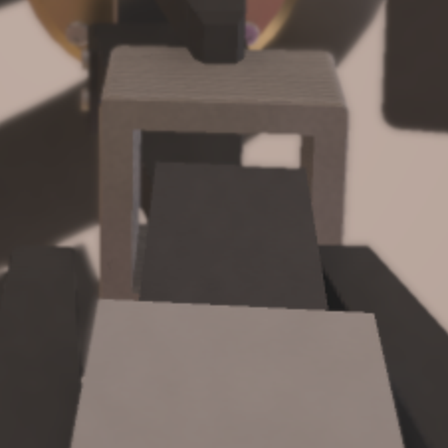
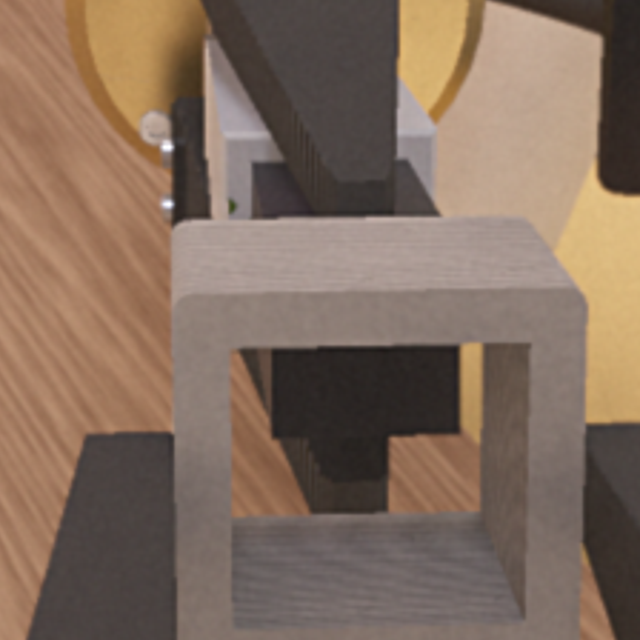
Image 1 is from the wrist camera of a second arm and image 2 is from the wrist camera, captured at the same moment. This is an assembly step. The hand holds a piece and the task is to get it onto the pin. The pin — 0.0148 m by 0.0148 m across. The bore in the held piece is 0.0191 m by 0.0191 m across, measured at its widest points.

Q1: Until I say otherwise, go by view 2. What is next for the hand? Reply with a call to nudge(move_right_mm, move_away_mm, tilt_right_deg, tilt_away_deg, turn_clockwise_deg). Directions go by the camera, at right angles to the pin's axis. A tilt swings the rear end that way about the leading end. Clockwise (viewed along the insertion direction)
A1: nudge(2.1, -0.1, 0, -1, 0)
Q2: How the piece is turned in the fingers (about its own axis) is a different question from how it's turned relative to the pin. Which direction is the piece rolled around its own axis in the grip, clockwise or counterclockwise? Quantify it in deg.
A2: 0°
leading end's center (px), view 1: (220, 216)
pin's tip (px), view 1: (228, 233)
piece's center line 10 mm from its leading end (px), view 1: (220, 181)
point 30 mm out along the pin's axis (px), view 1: (227, 131)
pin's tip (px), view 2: (366, 346)
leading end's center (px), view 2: (352, 391)
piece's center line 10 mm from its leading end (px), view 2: (365, 439)
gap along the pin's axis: 8.8 mm
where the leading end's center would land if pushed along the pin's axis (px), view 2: (341, 355)
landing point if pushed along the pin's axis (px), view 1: (220, 251)
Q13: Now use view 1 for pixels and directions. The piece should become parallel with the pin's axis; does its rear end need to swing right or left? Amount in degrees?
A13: right, 1°
